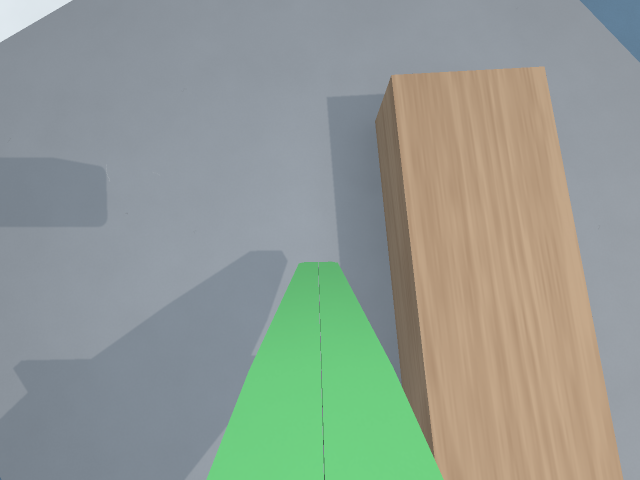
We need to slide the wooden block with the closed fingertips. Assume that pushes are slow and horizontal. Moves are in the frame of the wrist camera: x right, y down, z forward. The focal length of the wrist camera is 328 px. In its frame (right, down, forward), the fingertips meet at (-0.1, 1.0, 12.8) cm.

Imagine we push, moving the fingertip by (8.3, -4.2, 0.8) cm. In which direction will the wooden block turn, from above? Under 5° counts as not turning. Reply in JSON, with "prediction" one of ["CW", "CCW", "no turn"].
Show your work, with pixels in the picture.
The push goes from (318, 266) to (520, 162).
In the picture, it goes mostly right.
The center of mass is at (473, 265). Projected to the push's height, it's at (490, 263).
The push's line passes above the center of mass.
Pushing right, above the center of mass, turns it clockwise.
Answer: {"prediction": "CW"}

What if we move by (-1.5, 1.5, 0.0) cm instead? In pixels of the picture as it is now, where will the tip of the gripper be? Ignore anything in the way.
(280, 303)
